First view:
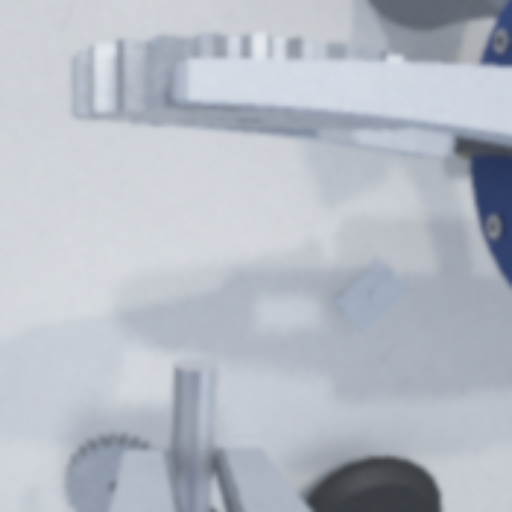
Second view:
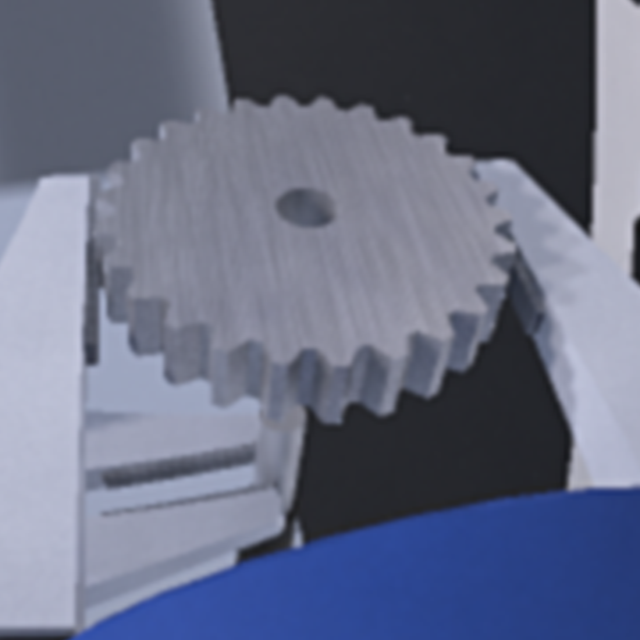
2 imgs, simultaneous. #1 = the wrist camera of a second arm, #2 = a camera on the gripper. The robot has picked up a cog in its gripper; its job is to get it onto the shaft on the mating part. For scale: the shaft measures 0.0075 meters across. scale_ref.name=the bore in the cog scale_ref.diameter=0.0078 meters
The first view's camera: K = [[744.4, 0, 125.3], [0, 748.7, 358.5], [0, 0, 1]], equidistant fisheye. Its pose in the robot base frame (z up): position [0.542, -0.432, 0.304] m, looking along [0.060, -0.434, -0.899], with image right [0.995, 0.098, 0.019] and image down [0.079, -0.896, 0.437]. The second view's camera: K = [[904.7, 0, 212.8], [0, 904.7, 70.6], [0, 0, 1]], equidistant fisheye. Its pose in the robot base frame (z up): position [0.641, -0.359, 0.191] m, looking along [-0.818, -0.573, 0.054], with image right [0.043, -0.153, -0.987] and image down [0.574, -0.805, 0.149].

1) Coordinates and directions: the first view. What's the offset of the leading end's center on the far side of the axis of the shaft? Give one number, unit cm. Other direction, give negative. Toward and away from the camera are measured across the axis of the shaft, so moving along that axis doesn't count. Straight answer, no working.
-0.02

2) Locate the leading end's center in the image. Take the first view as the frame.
(241, 120)

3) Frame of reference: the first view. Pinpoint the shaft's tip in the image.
(195, 364)

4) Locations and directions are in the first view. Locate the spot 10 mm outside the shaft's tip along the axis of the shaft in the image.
(197, 303)

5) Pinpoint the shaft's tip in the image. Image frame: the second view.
(282, 414)

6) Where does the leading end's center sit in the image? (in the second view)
(301, 264)

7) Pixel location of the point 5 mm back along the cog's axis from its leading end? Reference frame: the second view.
(304, 234)

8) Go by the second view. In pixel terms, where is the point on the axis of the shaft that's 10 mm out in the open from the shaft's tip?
(287, 374)

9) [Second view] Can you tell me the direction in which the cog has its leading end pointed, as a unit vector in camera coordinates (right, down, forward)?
[-0.03, 0.86, 0.50]

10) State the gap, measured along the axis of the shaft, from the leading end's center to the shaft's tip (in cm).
3.90

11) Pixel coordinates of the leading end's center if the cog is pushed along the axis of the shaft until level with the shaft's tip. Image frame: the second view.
(278, 444)

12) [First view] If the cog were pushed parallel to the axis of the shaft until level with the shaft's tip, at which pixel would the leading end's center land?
(233, 366)

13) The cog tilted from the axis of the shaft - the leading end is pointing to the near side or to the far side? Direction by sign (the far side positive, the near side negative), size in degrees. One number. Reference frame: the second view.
0
